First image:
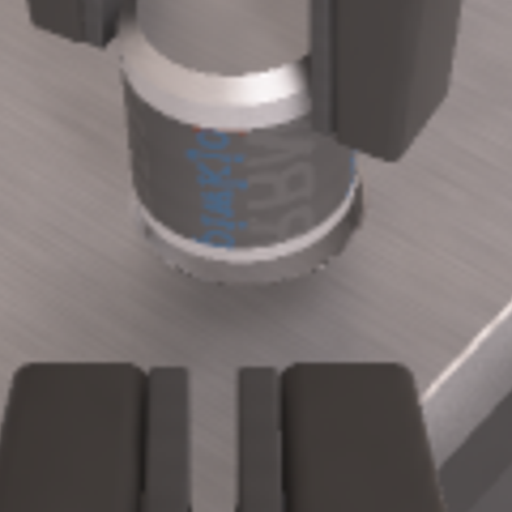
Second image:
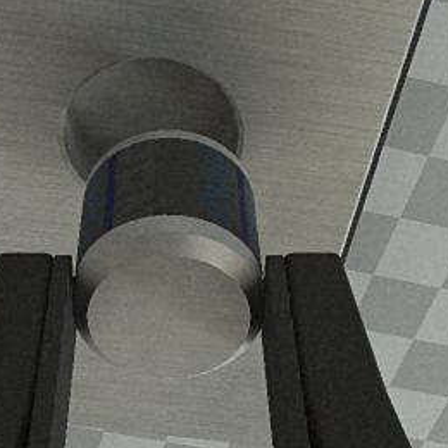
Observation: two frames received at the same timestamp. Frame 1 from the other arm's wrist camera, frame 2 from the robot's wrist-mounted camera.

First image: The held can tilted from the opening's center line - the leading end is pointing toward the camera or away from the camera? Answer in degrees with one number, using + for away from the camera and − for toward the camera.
0
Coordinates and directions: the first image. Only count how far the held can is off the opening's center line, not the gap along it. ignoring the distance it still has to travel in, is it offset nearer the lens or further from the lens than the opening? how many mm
nearer the lens, 5.7 mm
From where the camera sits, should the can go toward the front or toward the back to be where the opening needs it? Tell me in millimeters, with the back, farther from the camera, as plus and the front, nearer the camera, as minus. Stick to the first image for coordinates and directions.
+5.7 mm
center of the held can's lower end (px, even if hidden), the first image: x=244, y=190
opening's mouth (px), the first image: x=249, y=194
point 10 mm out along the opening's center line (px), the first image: x=246, y=131
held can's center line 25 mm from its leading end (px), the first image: x=237, y=21
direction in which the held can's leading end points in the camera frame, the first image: [0.04, 0.62, 0.78]
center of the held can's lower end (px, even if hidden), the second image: x=168, y=195
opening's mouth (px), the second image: x=151, y=139
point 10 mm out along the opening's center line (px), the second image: x=150, y=178
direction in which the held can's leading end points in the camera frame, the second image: [0.00, -0.62, 0.79]
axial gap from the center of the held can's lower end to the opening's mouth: 6.7 mm
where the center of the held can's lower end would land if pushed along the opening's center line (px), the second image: x=168, y=169
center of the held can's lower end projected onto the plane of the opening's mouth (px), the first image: x=246, y=232
